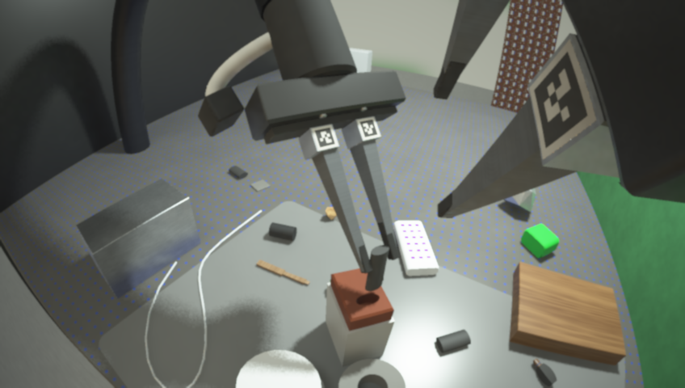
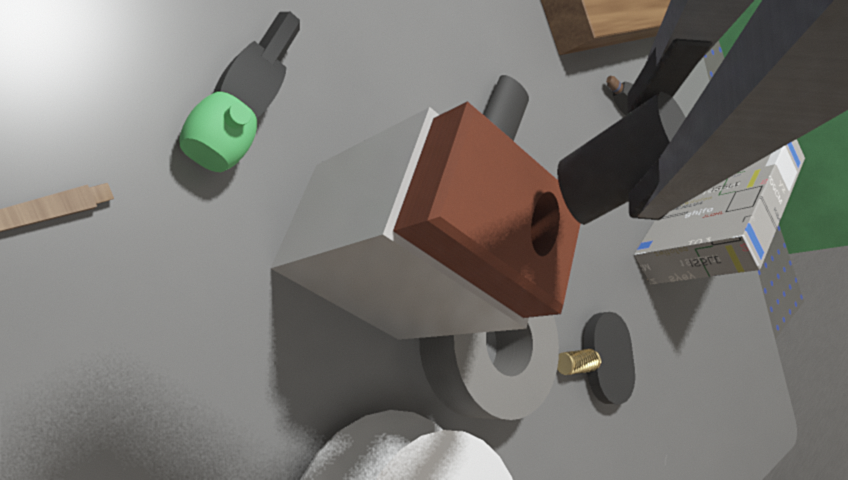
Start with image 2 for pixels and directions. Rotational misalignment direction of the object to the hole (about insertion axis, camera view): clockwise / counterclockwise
counterclockwise

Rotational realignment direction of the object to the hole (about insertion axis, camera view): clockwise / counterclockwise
clockwise

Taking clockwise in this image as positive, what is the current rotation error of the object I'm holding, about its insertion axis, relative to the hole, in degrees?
-29°

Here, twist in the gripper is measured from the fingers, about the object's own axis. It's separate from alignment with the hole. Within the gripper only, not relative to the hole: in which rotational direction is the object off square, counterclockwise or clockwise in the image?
Counterclockwise

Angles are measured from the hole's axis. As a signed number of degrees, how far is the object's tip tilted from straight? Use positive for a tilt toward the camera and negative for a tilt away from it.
-5°

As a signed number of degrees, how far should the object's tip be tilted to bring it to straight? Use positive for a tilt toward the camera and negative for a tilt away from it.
+5°

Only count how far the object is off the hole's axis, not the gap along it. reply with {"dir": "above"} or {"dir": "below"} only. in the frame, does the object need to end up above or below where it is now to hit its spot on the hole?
{"dir": "below"}

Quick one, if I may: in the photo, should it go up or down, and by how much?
Down, 6.2 mm

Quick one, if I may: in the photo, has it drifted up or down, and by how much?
Up, 6.2 mm

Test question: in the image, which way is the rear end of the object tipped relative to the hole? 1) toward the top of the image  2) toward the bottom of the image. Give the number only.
1

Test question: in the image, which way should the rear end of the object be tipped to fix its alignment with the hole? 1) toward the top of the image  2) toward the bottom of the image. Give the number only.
2

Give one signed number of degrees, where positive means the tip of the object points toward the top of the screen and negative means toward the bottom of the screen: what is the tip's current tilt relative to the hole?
-12
